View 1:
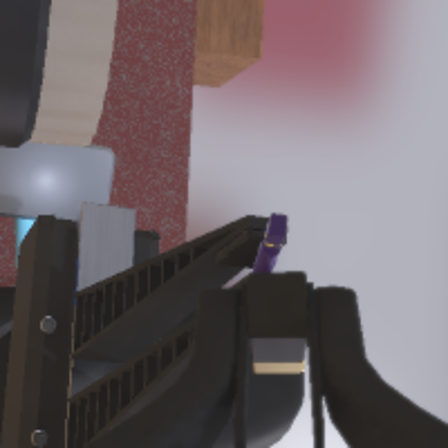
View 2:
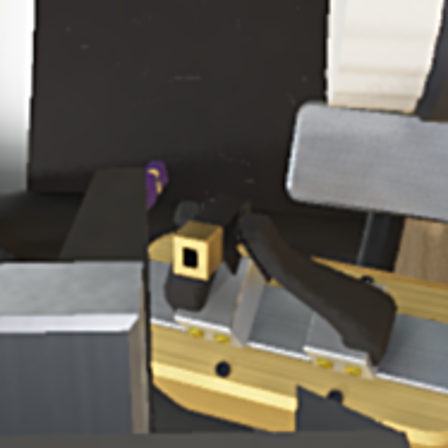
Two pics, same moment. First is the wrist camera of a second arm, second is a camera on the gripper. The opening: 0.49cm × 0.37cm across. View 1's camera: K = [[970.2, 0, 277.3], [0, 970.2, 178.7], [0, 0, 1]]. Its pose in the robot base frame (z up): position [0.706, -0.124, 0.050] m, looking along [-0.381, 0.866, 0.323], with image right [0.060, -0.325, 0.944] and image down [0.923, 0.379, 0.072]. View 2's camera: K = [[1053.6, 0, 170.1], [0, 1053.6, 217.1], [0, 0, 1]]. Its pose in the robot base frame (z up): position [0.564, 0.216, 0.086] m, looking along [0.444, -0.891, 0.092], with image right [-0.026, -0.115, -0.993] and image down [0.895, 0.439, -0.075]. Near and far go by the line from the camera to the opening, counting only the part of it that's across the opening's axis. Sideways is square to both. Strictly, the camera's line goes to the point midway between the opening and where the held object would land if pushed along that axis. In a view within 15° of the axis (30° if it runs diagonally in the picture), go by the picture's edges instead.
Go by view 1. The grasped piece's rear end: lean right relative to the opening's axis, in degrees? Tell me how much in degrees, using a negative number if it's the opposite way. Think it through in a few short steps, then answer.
Tip at [278, 224]
20 mm back along its center line: [265, 260]
If it were straight, that would be at [278, 258]
The difference has a component of 12.9 px left
At about 5.01 px/mm, that's 12.9 / 5.01 = 2.6 mm
Its rear end leans asin(2.6 / 20) = 7° that way, so its tip points right
Final answer: -7
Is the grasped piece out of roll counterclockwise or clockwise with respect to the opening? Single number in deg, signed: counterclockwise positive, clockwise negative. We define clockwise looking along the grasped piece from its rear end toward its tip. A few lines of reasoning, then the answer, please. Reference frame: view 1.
Across its tip, its midline runs from [269, 223] to [287, 226]
Matched to the opening, that would run from [269, 224] to [287, 224]
So it's rolled about 8° counterclockwise
Final answer: 8
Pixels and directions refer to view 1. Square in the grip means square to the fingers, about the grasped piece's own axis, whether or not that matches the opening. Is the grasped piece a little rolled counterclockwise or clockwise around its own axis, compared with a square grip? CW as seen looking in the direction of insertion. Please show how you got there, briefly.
Across its tip, its midline runs from [269, 223] to [287, 226]
Square in the fingers, that would run from [269, 224] to [287, 224]
So it's rolled about 8° counterclockwise
Final answer: counterclockwise
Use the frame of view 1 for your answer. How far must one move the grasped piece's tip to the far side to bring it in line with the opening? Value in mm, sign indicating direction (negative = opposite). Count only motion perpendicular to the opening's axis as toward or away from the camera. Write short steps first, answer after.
View 1: tip at [278, 224], opening at [278, 344]
View 2: tip at [158, 172], opening at [189, 257]
Let g be the gap along the axis, d the offset away from view 1's camera, and s the offset to the right in view 1
s ≈ 0.3 mm
In view 1 it looks -21.3 mm out along the axis: 0.22 g - 0.98 d = -21.3
In view 2 it looks -7.4 mm out along the axis: 0.6 g - 0.62 d + 0.51 s = -7.4
Solving: g = 12.9 mm, d = 24.6 mm
Final answer: -24.6
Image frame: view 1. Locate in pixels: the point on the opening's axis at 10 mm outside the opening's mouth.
[278, 357]
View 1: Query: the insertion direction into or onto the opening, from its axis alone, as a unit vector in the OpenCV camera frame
[0.00, -0.38, -0.92]
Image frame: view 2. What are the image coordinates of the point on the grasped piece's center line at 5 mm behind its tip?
[150, 182]
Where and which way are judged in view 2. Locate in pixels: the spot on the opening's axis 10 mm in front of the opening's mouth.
[169, 278]
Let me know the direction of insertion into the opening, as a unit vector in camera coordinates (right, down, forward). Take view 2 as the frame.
[0.44, -0.39, 0.81]
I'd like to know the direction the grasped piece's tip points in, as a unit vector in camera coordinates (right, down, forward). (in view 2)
[0.32, -0.43, 0.85]
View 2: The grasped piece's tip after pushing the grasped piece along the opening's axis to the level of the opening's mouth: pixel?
[187, 149]
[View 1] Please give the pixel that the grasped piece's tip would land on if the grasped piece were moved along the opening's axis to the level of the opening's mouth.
[278, 198]
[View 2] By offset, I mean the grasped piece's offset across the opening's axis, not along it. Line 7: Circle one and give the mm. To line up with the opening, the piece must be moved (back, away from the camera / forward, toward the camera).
Back, away from the camera, 17.9 mm
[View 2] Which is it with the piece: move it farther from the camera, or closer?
Move it farther from the camera, 17.9 mm.
